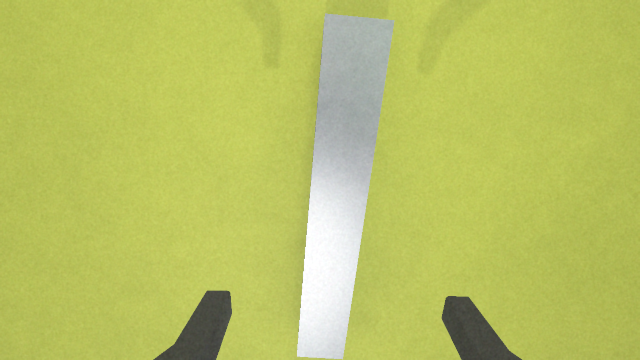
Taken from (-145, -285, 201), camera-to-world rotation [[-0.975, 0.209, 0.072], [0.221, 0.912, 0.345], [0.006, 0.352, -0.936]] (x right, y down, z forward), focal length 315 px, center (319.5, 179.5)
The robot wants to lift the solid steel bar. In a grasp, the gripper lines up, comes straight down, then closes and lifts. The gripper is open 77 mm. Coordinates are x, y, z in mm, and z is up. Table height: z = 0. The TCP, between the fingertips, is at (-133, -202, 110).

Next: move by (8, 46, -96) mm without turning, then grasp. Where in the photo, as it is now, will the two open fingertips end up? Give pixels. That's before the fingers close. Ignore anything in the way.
(276, 256) and (386, 259)

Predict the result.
It swings in the fingers, since they grip too far from its center of mass.
